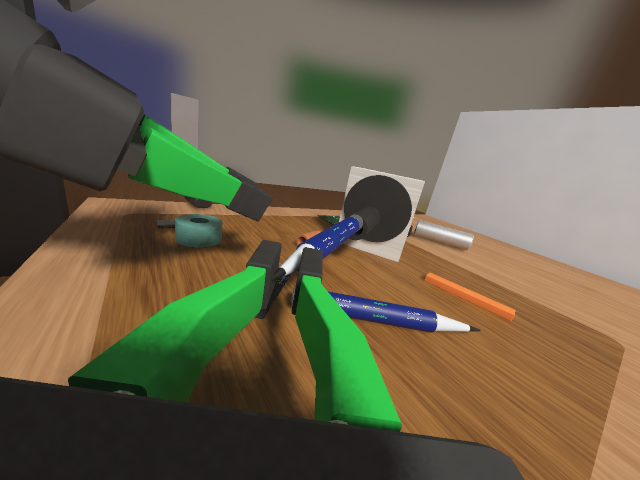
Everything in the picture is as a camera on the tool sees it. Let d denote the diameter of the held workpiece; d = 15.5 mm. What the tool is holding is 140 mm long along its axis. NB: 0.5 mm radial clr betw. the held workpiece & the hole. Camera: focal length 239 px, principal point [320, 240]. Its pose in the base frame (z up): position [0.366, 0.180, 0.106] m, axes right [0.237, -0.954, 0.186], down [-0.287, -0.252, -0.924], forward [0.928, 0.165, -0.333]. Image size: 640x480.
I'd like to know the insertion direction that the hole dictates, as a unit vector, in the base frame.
[0.98, -0.17, 0.00]
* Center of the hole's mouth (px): [354, 227]
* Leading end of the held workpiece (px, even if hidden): [355, 222]
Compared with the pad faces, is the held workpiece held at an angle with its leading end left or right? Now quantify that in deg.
Right, 23°
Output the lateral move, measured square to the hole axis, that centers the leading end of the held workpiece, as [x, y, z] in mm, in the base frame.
[-0.1, -0.3, -5.6]
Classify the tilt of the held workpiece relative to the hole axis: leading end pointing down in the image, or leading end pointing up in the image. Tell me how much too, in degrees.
Up, 1°
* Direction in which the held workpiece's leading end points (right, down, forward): [0.40, -0.25, 0.88]
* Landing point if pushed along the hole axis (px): [355, 222]
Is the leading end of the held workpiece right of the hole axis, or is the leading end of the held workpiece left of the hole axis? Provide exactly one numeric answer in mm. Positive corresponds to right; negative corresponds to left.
0.8
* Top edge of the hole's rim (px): [355, 219]
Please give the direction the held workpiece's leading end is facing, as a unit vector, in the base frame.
[0.98, -0.18, 0.01]
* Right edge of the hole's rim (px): [363, 228]
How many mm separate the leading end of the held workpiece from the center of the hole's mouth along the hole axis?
Unclear from this far: probably 0 to 6 mm. A closer look would help.
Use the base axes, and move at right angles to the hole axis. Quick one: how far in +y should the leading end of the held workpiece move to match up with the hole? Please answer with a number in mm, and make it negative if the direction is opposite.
-0.3
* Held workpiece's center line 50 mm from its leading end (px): [338, 234]
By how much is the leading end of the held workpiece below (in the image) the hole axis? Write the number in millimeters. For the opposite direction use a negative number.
-5.6
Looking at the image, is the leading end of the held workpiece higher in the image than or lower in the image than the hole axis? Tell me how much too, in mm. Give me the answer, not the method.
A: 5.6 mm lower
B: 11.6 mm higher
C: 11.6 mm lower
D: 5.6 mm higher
D
